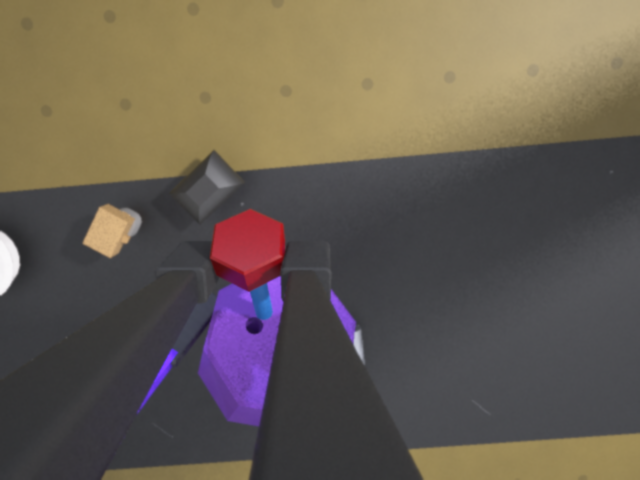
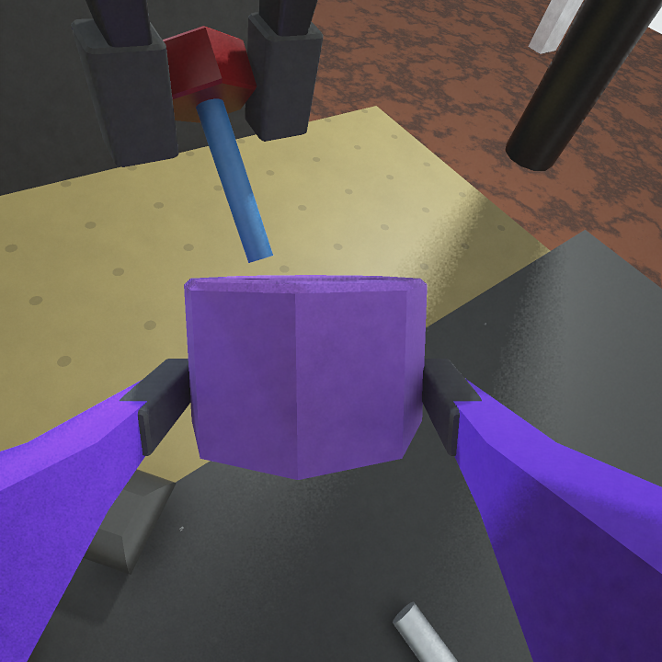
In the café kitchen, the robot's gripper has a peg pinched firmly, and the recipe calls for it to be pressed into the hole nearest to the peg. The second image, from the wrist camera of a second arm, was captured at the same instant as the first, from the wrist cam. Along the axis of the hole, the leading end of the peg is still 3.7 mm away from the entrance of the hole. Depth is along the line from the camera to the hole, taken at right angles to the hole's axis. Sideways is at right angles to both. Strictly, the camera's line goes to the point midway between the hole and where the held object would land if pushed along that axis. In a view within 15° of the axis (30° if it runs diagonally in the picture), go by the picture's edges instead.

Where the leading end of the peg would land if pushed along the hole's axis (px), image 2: [261, 278]
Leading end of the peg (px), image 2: [260, 259]
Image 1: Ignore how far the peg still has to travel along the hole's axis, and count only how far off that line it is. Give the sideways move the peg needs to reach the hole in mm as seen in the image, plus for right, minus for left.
-1 mm
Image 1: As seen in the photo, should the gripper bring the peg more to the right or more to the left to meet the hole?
It should bring it more to the left.
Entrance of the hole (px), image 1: [254, 325]
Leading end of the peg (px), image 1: [264, 312]
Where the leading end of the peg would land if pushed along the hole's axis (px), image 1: [261, 316]
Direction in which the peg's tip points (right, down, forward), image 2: [0.28, 0.93, 0.22]
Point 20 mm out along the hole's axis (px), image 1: [266, 300]
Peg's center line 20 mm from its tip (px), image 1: [256, 277]
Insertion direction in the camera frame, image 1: [-0.28, 0.49, 0.83]
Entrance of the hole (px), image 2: [256, 279]
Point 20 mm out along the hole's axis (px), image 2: [253, 166]
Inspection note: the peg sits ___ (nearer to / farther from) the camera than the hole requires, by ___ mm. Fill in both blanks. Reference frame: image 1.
Farther from, 4 mm
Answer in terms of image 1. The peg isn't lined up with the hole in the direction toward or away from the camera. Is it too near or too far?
Too far
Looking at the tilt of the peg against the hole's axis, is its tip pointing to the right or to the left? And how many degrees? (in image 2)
17° right
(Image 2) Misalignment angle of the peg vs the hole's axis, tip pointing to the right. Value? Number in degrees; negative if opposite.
17
